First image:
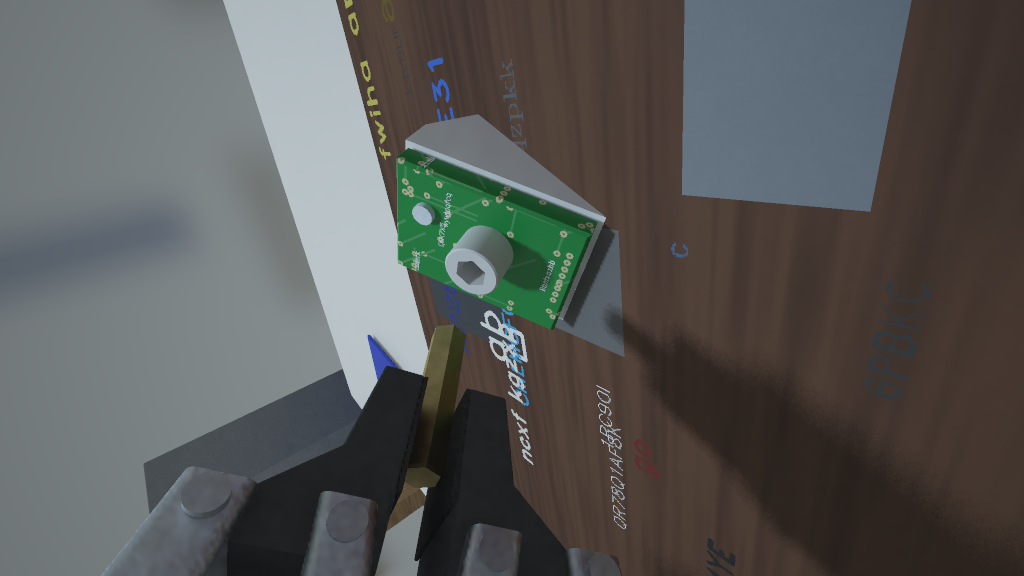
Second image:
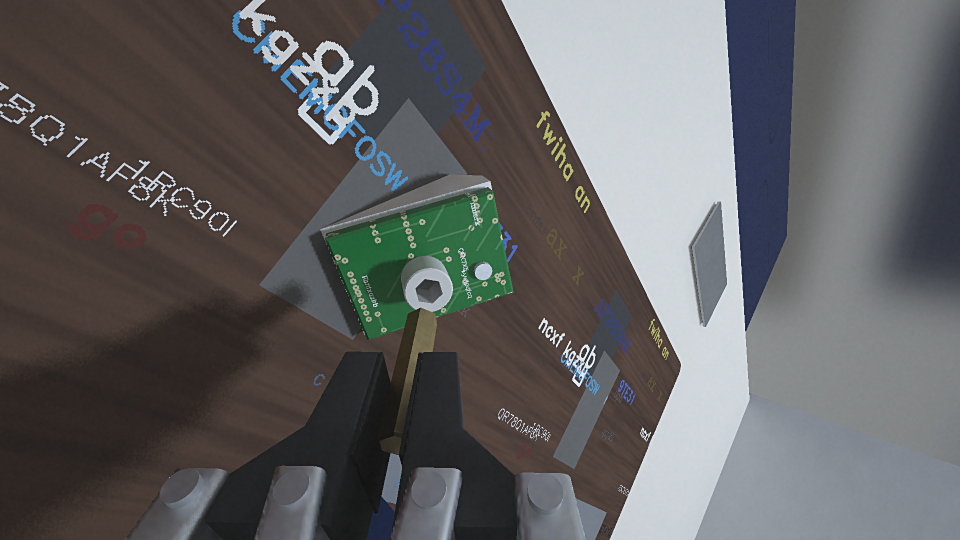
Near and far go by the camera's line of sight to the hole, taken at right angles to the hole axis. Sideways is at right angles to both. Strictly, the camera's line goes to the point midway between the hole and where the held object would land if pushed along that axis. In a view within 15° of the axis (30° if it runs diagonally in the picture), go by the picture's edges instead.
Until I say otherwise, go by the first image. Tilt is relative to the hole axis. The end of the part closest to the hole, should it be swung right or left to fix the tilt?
It should be swung right.

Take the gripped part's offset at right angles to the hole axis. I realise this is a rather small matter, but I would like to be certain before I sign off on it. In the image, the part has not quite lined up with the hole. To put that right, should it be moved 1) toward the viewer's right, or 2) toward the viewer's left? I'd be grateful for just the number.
2

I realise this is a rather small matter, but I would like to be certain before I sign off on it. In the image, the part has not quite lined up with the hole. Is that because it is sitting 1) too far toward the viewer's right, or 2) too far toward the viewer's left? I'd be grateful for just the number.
1

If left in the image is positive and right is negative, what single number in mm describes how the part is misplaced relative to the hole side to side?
-4.0 mm

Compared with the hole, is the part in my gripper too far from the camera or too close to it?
It's too far from the camera.

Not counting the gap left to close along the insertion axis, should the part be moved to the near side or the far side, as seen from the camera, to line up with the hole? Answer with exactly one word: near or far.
near

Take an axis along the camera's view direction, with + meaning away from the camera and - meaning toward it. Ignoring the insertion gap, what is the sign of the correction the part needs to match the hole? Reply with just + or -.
-

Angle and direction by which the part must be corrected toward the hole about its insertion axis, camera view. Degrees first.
10° counterclockwise

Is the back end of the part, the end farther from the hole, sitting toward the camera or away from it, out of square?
Toward the camera

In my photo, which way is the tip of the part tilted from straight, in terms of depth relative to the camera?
Away from the camera

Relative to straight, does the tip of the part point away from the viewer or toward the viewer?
away
